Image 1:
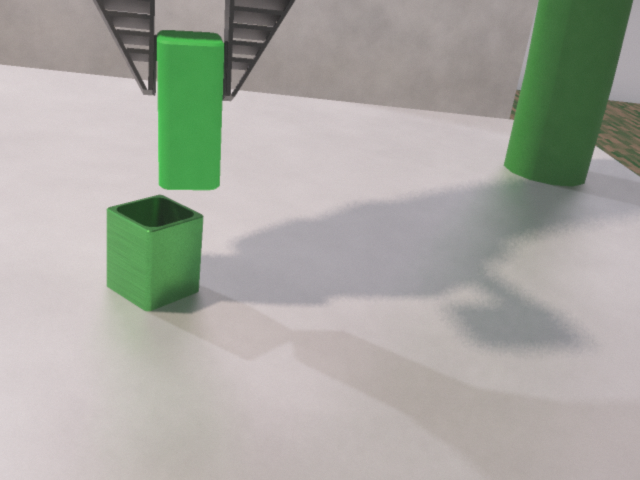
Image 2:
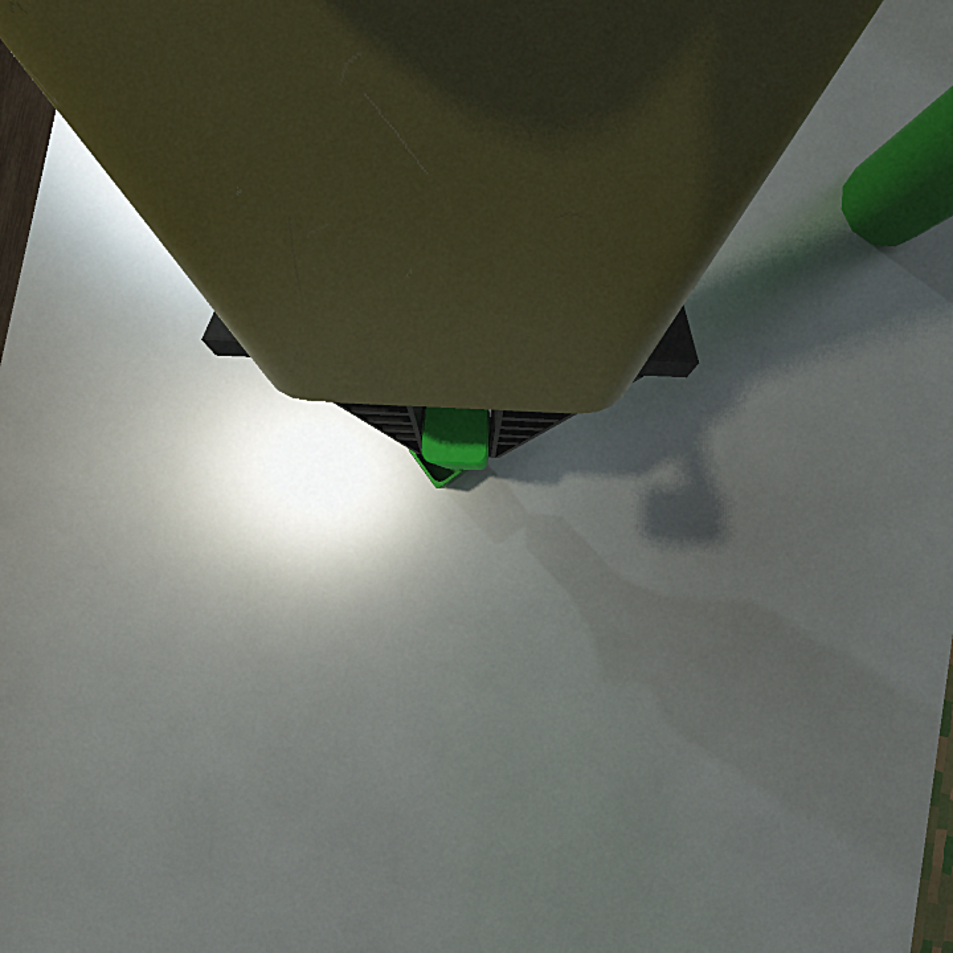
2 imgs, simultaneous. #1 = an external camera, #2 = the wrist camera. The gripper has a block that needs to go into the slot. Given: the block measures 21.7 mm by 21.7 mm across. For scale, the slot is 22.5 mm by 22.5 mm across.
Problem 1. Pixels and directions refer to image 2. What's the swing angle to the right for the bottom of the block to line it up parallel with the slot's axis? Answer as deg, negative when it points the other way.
-2.3
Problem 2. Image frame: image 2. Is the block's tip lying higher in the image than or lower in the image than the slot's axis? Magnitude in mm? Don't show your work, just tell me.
2.5 mm higher
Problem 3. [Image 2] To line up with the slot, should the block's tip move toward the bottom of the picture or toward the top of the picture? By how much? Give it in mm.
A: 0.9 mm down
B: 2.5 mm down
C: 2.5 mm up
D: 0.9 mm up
B
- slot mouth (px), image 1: [155, 211]
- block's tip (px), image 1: [188, 179]
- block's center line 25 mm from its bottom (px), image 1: [189, 113]
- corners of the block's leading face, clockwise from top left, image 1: [160, 169], [214, 170], [218, 190], [160, 190]
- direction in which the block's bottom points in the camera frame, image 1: [-0.09, 0.90, 0.43]
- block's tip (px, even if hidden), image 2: [465, 446]
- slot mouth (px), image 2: [442, 454]
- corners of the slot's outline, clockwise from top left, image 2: [411, 449], [447, 422], [474, 458], [437, 485]
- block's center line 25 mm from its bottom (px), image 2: [461, 440]
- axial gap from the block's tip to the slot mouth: 11.9 mm
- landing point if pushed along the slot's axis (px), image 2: [466, 449]
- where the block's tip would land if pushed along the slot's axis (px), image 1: [187, 209]
